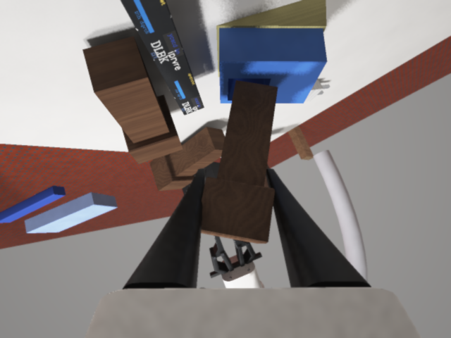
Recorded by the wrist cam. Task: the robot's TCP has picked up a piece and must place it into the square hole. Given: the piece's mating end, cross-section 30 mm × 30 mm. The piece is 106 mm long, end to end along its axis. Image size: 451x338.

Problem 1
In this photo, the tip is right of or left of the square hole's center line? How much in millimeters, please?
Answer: 5 mm right

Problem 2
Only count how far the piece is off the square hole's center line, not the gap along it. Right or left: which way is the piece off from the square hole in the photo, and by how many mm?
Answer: Right, 5 mm

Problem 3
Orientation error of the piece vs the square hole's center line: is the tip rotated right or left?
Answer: right

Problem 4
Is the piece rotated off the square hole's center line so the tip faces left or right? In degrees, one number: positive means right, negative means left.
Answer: +10

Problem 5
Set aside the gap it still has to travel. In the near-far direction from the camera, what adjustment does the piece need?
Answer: Move it farther from the camera.

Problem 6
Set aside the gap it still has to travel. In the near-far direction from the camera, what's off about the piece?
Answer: It's too near the camera.
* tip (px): [254, 95]
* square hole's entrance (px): [247, 90]
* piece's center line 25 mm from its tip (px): [249, 124]
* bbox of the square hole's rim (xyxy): [227, 78, 271, 100]
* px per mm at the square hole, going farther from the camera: 0.7
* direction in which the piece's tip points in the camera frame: [0.18, -0.94, 0.28]
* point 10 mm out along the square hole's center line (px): [248, 101]
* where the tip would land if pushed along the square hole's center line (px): [254, 87]
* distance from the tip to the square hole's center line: 6 mm
